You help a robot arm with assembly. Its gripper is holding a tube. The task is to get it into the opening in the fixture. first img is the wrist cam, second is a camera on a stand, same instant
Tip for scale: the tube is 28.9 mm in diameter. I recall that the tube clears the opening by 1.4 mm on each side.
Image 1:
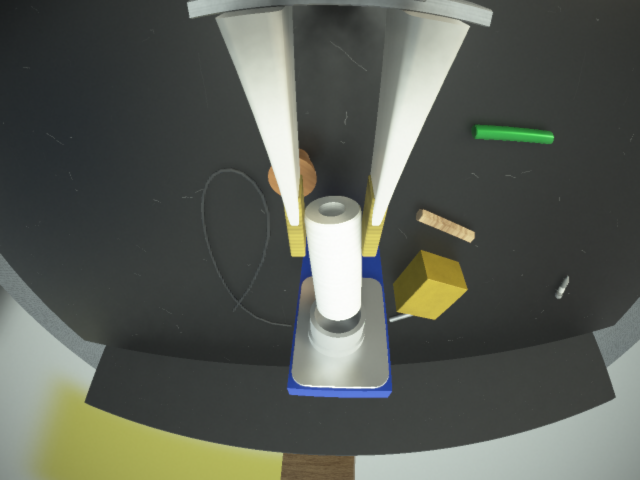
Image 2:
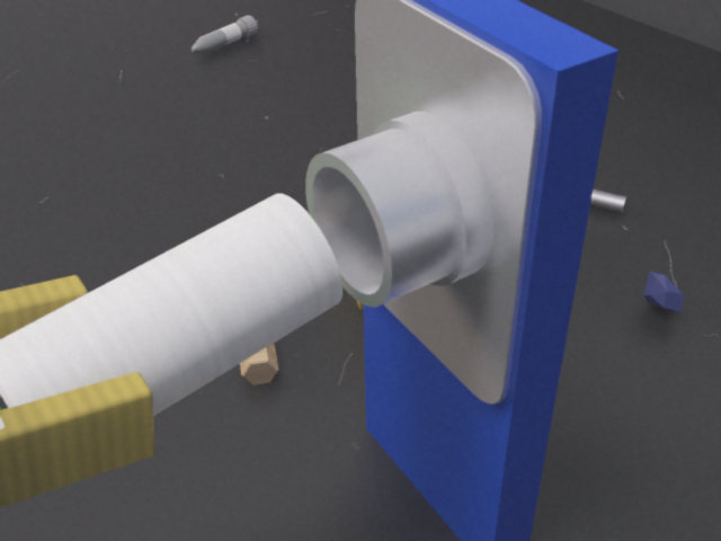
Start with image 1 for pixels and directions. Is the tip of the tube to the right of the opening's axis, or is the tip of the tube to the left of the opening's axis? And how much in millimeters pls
0.1 mm right

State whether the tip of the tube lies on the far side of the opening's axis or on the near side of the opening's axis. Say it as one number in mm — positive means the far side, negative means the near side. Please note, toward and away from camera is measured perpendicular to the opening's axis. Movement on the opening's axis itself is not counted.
1.0

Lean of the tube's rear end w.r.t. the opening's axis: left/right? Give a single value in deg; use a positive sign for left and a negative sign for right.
5

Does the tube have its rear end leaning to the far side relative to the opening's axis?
Yes

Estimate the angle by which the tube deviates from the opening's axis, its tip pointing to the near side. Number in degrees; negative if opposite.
5
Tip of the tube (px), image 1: [338, 302]
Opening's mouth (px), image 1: [337, 313]
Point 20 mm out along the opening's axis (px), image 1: [339, 296]
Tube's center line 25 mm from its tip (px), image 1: [337, 275]
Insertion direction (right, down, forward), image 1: [0.00, 0.72, 0.70]
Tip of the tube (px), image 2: [304, 250]
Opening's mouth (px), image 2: [346, 231]
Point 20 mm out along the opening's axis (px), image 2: [271, 261]
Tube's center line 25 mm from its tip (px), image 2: [211, 303]
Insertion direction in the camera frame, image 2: [0.84, -0.35, 0.41]
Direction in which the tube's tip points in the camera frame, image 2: [0.78, -0.47, 0.40]
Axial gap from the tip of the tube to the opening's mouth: 11.2 mm
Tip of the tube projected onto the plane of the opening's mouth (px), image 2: [346, 234]
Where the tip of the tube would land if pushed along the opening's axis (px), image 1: [338, 311]

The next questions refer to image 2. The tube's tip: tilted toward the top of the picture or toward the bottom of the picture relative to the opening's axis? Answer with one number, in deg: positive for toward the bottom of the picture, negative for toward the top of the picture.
-8
